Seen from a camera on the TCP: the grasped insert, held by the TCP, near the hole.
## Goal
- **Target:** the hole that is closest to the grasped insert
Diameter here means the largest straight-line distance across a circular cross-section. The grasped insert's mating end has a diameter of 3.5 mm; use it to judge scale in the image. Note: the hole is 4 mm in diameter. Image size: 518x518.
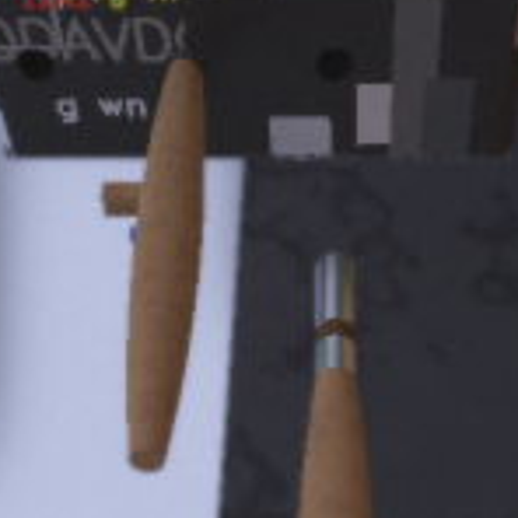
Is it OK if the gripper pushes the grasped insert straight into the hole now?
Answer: Yes. It's lined up and straight, so push it straight in.

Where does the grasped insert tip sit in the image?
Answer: [335, 265]

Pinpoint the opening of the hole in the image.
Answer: [335, 65]

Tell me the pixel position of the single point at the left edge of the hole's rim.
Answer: [316, 65]

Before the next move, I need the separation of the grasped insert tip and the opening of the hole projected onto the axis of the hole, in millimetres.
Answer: 30

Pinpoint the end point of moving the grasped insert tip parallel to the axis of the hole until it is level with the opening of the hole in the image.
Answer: [336, 65]

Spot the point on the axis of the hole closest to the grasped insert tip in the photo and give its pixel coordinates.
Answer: [334, 265]

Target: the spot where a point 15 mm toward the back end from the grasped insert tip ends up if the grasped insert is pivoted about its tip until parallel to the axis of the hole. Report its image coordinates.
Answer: [335, 386]
